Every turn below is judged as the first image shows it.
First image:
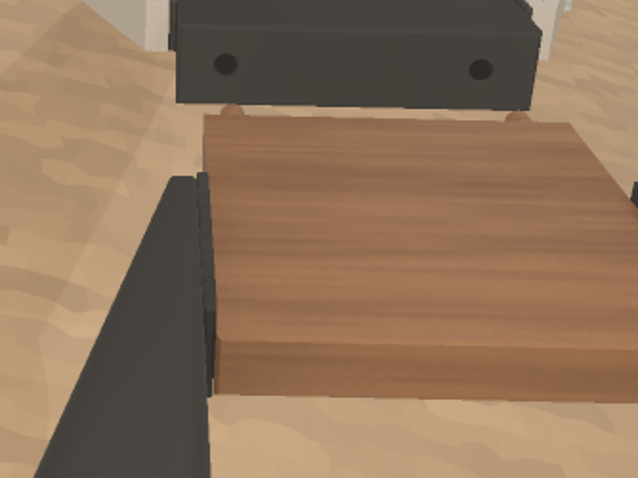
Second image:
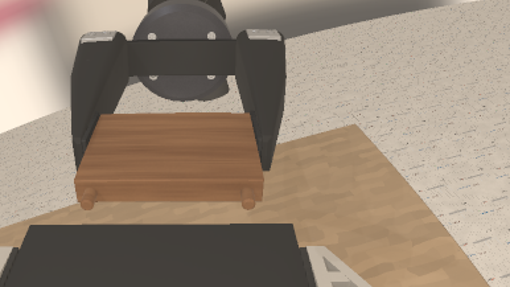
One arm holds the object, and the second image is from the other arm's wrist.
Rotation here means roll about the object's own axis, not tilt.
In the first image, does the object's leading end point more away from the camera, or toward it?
away
